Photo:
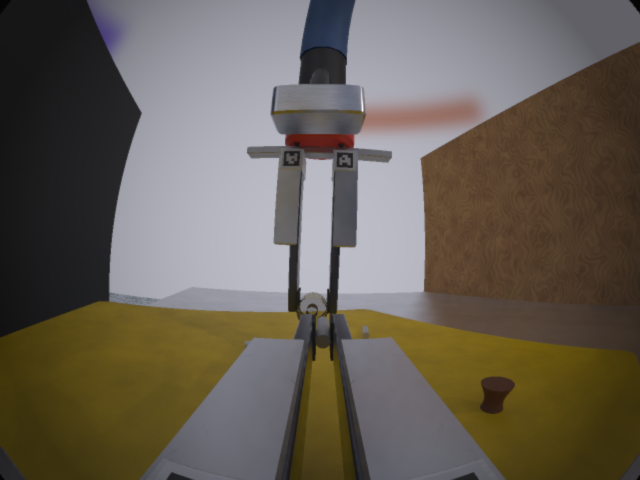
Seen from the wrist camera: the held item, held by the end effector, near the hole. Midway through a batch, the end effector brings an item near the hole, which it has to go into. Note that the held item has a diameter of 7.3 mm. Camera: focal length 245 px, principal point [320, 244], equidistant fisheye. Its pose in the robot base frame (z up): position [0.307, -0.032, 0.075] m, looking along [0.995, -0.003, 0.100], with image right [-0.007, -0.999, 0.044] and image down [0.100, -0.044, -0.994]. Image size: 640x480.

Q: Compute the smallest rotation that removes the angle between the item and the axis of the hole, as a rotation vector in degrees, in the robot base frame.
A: [0, 0, 0]
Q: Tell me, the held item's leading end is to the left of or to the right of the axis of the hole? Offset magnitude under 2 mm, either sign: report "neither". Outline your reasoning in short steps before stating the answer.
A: Tip at [322, 322], hole at [311, 312]
Gap along the axis ≈ 22.9 mm
Pushed straight in, it lands at [322, 312]
Its miss has a component of 11.0 px right
Scale that way ≈ 1.44 px/mm
Offset = 11.0 / 1.44 = 7.6 mm
So: Right
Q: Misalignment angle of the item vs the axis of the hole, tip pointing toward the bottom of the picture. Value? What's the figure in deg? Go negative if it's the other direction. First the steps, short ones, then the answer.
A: Tip at [322, 322]
30 mm back along its center line: [322, 339]
If it were straight, that would be at [322, 339]
The difference has a component of 0.0 px toward the bottom of the picture
At about 1.87 px/mm, that's 0.0 / 1.87 = 0.0 mm
Its rear end leans asin(0.0 / 30) = 0° that way
So: 0
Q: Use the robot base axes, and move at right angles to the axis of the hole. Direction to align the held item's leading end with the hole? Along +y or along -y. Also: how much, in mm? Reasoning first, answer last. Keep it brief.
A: Move right ≈ -7.7 mm, along [-0.02, -1.00, 0.04]
Move toward the bottom of the picture ≈ 0.1 mm, along [0.08, -0.04, -1.00]
y: -7.7 × -1.0 + 0.1 × -0.04 = 7.7 mm
So: +y, 7.7 mm
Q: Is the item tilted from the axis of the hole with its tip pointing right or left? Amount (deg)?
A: 0°
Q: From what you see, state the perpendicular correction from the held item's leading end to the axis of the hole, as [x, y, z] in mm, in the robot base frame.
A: [0.1, 7.7, -0.4]
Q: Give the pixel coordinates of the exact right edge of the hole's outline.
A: [317, 312]
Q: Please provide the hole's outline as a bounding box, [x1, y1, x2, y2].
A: [306, 307, 317, 318]
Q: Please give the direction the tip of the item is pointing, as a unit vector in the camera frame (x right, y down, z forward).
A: [0.01, 0.03, 1.00]
